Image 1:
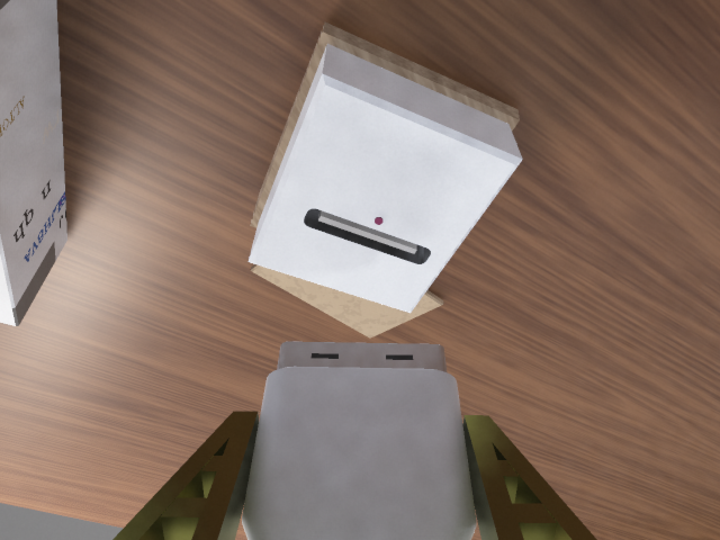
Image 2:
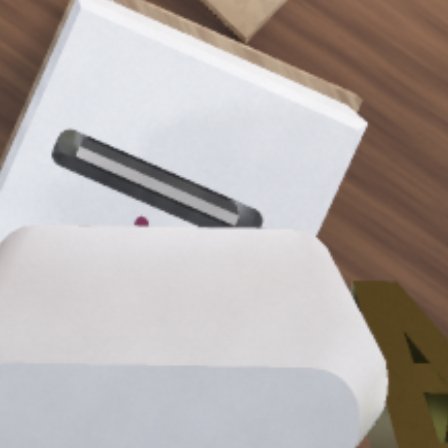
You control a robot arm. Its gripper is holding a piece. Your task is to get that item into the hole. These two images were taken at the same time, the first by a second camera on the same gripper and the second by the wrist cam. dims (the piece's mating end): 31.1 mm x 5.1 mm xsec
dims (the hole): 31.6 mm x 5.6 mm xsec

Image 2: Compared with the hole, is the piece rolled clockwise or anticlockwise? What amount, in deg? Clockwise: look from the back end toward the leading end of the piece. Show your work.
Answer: Across its leading end, its midline runs from (20,246) to (306,251)
Matched to the hole, that would run from (32,192) to (294,306)
So it's rolled about 23° anticlockwise
Answer: 23° anticlockwise

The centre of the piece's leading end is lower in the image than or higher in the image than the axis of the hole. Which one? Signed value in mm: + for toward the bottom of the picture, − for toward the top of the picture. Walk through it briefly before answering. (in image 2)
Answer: Leading end at (163,249), hole at (157,187)
Gap along the axis ≈ 32.7 mm
Pushed straight in, it lands at (165,178)
Its miss has a component of 8.9 px toward the top of the picture
Scale that way ≈ 6.95 px/mm
Offset = 8.9 / 6.95 = 1.3 mm
Answer: -1.3
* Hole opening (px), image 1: (368,237)
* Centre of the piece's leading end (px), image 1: (362,350)
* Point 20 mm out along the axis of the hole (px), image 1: (368,298)
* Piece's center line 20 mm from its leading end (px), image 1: (360,446)
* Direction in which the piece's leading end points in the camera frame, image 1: [0.01, -0.67, 0.74]
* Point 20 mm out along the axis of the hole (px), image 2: (155,227)
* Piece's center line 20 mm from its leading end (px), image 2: (162,318)
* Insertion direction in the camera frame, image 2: [0.00, -0.06, 1.00]
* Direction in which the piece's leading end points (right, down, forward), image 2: [0.00, -0.06, 1.00]
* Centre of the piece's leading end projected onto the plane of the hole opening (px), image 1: (364,241)

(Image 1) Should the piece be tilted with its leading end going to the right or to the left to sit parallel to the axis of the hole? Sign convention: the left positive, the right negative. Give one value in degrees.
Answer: 0
